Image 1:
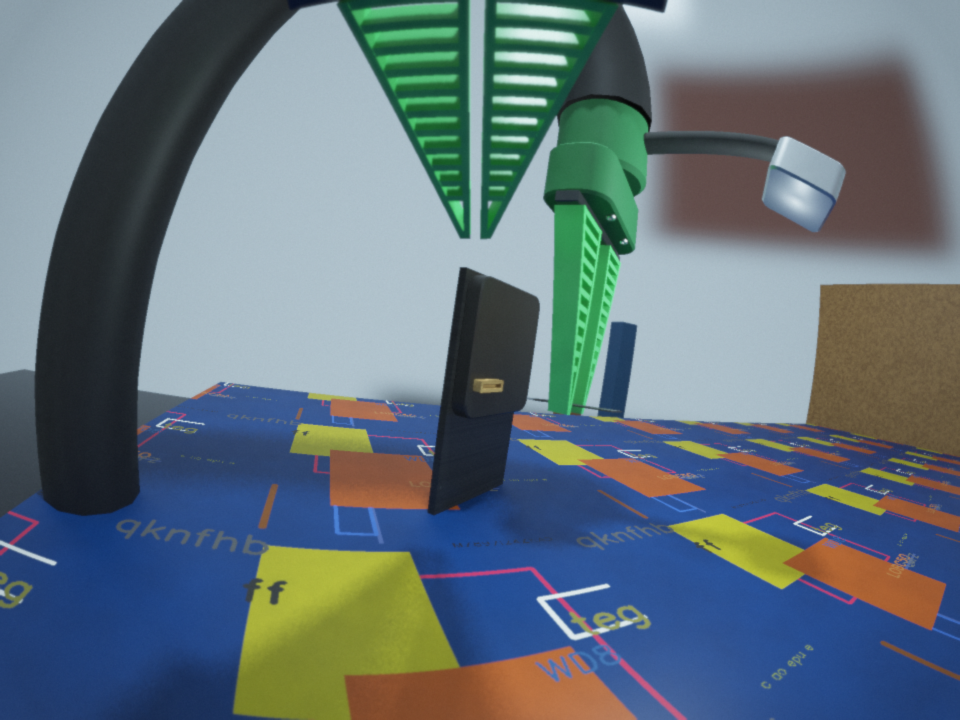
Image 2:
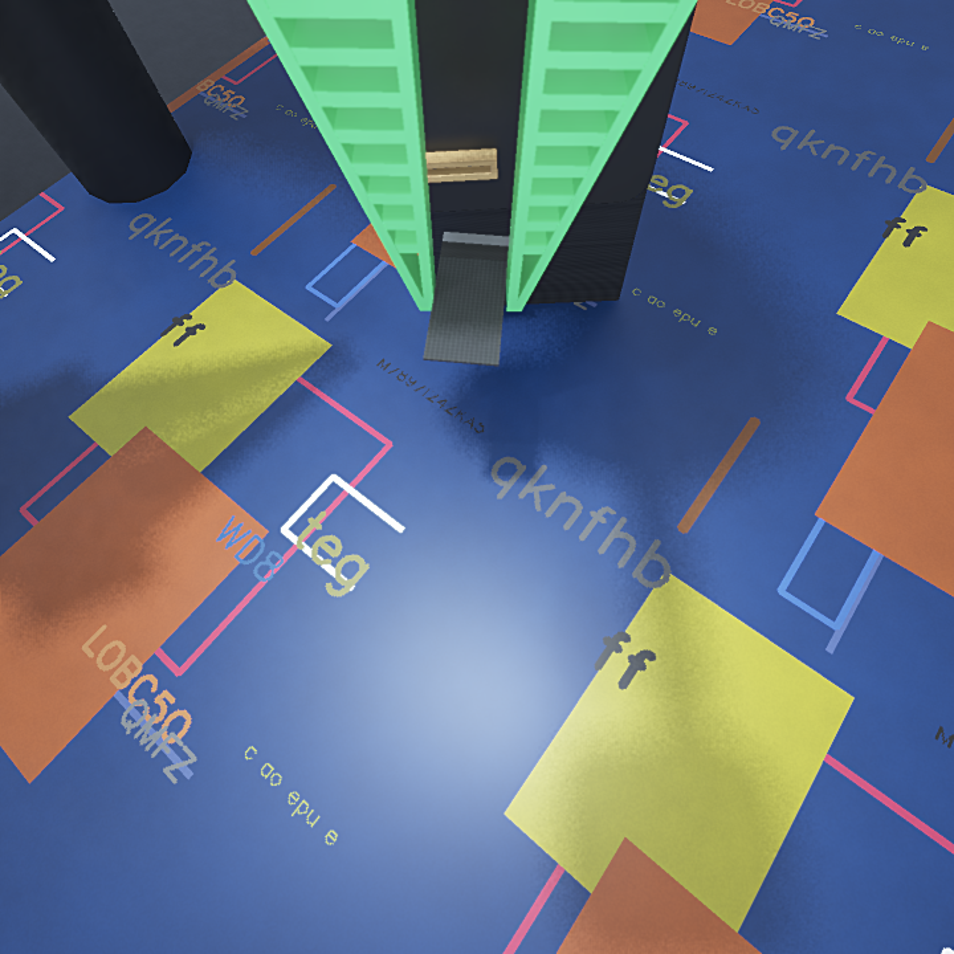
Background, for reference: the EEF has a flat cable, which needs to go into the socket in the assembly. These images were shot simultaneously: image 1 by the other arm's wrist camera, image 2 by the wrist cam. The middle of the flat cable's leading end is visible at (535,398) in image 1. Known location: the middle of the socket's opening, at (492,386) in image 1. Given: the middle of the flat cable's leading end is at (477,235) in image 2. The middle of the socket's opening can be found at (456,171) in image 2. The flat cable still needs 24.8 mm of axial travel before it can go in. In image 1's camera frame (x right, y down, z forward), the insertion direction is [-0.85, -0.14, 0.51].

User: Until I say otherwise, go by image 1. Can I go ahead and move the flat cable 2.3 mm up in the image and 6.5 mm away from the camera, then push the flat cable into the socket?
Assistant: Not yet. That move goes the wrong way. Swing the flat cable's back end 5° away from the camera, pivoting on its leading end. Roll it 4° counterclockwise, as seen from its back end. Move the flat cable 2.3 mm up in the image and 6.5 mm towards the camera. Then guide it straight in.
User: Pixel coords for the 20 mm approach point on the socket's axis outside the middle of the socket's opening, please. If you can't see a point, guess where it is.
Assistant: (523,392)
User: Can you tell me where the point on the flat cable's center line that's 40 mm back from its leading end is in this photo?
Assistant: (602,409)
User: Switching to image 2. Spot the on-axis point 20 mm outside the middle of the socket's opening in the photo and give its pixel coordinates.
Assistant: (455,217)
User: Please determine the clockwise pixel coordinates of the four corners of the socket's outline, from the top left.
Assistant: (422,170), (490,166), (490,172), (424,176)
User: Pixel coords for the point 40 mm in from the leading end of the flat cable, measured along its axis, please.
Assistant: (463,339)
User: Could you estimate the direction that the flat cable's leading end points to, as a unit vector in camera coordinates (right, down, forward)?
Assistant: [0.09, -0.90, 0.43]
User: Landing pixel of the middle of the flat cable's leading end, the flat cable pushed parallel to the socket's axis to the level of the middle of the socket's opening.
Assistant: (476,178)
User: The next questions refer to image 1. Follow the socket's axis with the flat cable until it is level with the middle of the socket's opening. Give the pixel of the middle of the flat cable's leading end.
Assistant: (497,391)
